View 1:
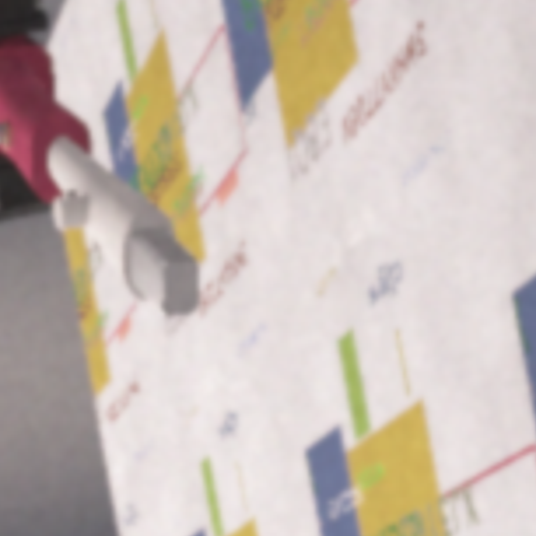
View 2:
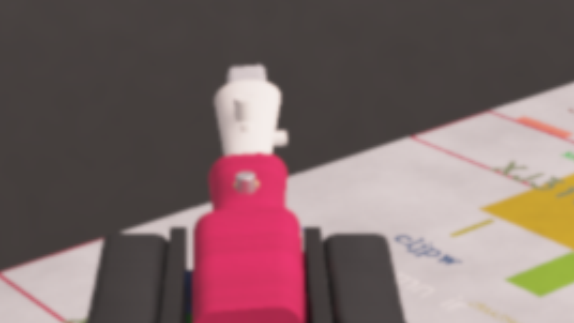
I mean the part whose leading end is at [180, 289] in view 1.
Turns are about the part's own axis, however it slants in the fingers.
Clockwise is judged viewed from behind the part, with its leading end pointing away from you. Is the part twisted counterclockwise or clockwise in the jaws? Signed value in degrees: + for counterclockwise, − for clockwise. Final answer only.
4.8
